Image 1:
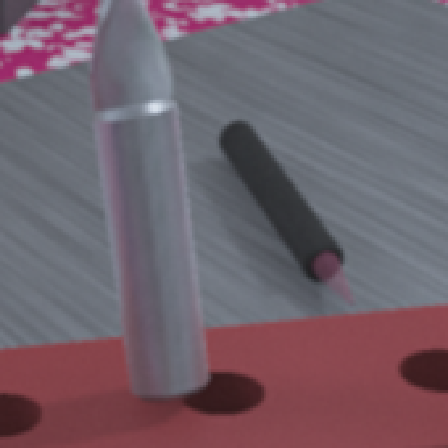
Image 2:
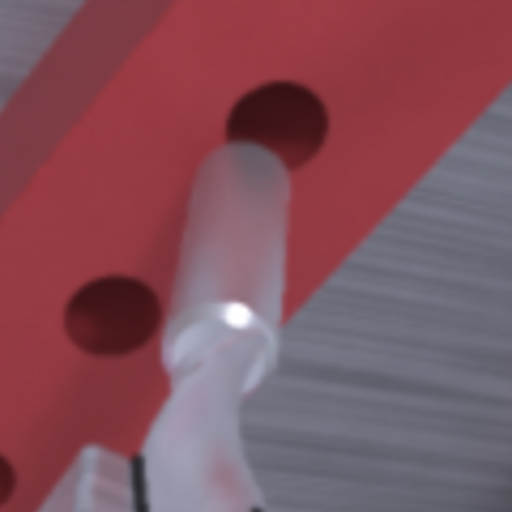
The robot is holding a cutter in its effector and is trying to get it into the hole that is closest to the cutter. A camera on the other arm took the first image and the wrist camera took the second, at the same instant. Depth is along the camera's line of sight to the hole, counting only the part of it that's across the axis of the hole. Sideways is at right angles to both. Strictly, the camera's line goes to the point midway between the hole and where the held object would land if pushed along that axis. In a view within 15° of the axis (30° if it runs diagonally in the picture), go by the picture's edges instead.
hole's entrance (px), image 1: [221, 393]
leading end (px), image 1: [170, 391]
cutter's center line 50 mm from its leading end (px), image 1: [126, 50]
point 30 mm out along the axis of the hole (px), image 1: [230, 208]
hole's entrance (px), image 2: [277, 128]
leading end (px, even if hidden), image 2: [243, 181]
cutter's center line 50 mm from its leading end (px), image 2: [212, 398]
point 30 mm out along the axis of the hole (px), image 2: [337, 254]
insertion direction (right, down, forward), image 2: [-0.08, -0.68, 0.73]
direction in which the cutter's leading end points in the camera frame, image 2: [0.18, -0.62, 0.76]
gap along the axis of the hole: 1 mm
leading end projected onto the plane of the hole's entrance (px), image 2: [240, 175]
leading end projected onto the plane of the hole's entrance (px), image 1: [170, 399]

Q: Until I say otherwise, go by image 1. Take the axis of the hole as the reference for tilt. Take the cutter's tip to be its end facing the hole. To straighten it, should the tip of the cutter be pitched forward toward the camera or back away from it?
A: The tip should be pitched back away from the camera.

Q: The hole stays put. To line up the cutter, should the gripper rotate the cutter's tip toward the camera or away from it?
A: Rotate the tip 13° away from the camera.

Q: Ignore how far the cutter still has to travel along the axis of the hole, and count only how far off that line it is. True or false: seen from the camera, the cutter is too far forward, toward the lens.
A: True

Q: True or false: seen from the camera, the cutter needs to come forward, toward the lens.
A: False

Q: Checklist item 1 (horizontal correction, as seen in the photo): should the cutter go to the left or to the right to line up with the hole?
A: Right

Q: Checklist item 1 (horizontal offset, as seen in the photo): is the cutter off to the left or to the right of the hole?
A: Left

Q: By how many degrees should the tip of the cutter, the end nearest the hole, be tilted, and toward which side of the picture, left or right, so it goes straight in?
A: 9° to the left

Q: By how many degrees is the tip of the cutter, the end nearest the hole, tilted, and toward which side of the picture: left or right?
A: 9° to the right
